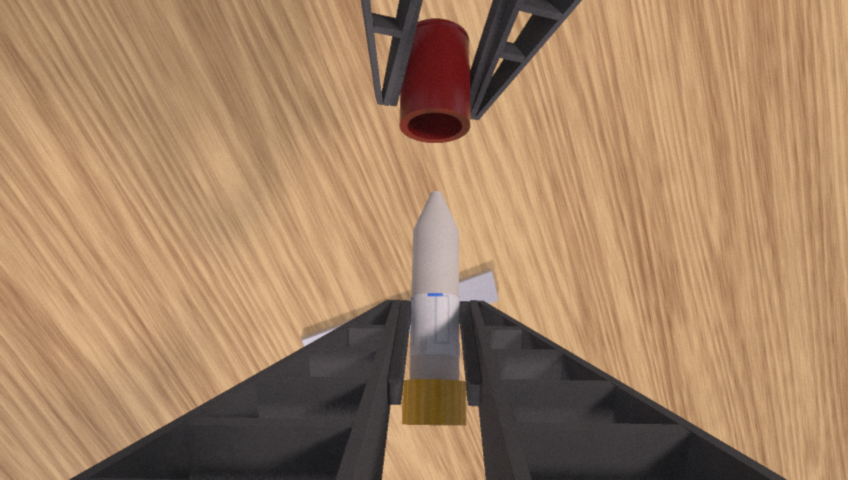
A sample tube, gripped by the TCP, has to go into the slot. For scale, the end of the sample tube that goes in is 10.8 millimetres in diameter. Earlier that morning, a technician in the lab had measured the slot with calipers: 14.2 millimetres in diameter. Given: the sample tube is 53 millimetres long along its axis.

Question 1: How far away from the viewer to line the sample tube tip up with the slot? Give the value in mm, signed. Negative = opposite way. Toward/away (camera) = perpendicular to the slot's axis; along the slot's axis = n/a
4.0

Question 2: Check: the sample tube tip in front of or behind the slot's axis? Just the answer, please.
in front

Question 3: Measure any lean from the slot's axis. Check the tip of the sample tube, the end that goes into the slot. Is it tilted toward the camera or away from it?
Away from it

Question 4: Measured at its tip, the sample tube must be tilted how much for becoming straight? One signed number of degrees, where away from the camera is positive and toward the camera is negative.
-3°

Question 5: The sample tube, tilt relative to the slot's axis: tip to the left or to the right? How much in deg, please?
0°

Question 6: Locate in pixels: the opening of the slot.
(434, 126)

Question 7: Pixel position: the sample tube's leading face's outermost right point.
(441, 193)

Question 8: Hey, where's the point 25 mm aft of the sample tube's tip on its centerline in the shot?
(435, 295)

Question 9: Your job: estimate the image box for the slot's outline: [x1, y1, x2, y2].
[407, 112, 462, 139]

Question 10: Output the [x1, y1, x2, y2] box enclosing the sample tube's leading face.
[430, 191, 441, 195]

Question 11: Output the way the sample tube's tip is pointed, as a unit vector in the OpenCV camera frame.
[0.02, -0.94, 0.33]

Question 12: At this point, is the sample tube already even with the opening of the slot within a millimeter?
no

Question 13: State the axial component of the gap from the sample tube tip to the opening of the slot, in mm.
20.1

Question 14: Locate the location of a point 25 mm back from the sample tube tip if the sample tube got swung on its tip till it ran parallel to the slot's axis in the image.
(435, 296)

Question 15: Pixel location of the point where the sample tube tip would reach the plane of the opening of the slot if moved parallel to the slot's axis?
(436, 118)
